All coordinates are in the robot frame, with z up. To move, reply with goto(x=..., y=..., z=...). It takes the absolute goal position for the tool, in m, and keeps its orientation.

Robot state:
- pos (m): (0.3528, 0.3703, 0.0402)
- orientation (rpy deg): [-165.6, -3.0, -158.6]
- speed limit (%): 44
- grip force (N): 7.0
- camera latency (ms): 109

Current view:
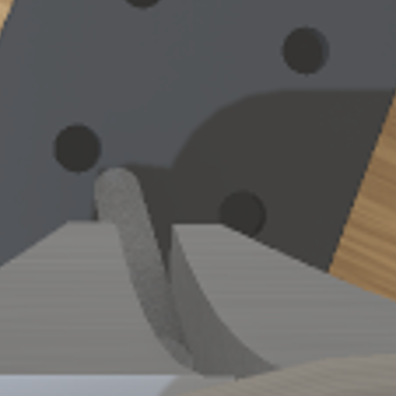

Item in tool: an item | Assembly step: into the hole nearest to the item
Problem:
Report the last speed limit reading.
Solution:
44%
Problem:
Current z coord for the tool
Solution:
0.0402 m
